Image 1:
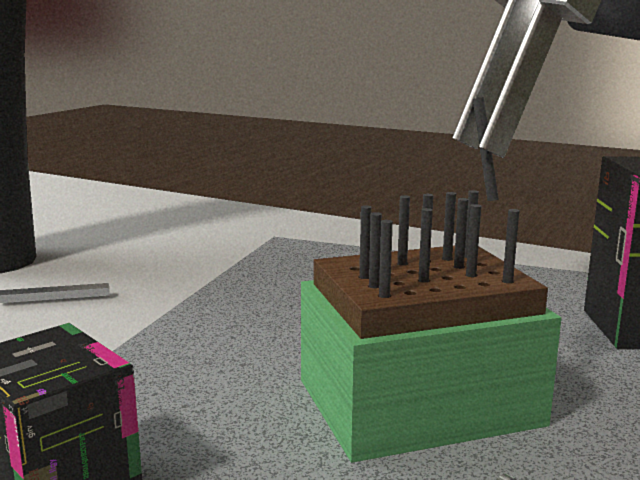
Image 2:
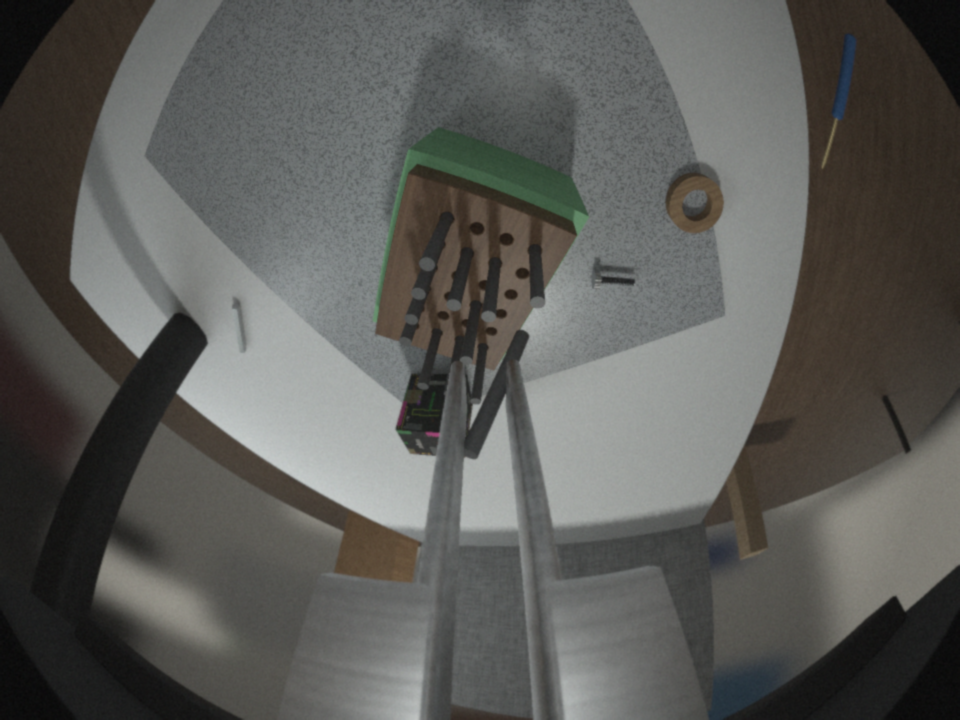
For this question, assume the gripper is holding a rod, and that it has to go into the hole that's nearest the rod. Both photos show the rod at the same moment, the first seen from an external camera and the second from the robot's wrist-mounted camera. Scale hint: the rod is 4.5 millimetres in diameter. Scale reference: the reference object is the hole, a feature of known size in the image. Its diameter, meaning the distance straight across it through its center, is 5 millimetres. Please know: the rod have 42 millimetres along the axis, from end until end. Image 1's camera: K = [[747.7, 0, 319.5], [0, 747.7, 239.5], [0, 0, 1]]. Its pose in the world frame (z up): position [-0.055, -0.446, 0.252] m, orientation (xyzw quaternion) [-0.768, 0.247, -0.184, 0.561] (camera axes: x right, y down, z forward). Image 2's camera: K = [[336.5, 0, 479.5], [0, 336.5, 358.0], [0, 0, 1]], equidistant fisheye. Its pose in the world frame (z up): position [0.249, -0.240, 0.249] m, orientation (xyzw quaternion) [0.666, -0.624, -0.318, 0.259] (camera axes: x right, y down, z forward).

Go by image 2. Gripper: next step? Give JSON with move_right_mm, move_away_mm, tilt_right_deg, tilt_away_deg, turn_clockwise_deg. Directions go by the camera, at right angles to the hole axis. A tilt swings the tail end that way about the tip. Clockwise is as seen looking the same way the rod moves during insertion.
{"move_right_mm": -0.2, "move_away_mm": 1.6, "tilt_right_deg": 16, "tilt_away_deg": 1, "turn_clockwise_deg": 0}
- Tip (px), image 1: [493, 200]
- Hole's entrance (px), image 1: [484, 283]
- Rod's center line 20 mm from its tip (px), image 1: [486, 152]
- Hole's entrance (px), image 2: [522, 273]
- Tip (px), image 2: [522, 335]
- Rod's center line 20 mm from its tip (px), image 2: [500, 384]
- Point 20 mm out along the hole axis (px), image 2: [522, 305]
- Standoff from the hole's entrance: 36.4 mm
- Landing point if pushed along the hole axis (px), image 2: [522, 270]
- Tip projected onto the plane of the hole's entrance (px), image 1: [486, 283]
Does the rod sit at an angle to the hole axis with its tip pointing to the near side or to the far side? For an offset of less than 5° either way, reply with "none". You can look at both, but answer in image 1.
Near side
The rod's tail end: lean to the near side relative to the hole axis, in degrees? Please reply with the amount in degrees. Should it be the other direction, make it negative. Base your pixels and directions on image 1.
-10.0
